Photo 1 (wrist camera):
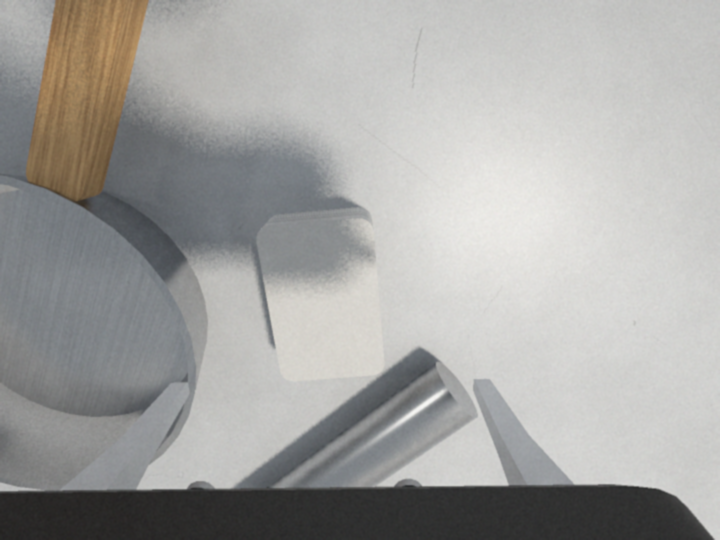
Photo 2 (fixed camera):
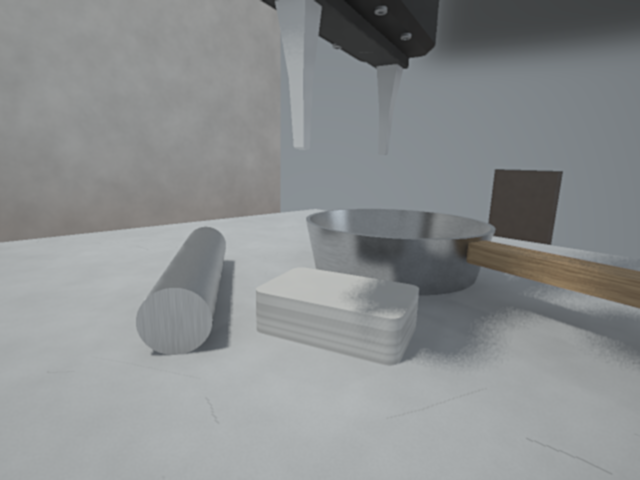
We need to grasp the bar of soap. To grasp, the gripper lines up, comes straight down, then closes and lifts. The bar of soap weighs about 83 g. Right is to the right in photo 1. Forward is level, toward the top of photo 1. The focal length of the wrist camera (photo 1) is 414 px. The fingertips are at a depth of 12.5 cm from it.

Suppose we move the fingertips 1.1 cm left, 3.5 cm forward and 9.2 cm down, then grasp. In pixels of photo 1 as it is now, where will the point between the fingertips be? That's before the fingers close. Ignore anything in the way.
(319, 207)

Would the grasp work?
No

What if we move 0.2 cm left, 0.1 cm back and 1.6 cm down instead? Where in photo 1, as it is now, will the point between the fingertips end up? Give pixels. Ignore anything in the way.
(328, 358)

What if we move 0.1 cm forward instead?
(330, 382)
